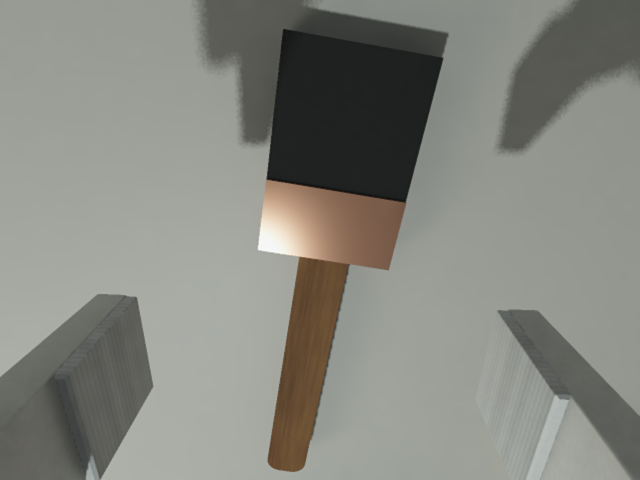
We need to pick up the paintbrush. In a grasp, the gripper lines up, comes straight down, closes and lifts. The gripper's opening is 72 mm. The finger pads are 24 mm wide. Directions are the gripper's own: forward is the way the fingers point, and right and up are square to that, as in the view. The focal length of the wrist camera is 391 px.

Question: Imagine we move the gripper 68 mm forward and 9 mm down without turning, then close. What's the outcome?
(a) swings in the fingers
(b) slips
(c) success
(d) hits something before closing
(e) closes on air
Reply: c

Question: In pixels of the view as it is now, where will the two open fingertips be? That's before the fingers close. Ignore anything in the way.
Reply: [227, 249] and [416, 255]
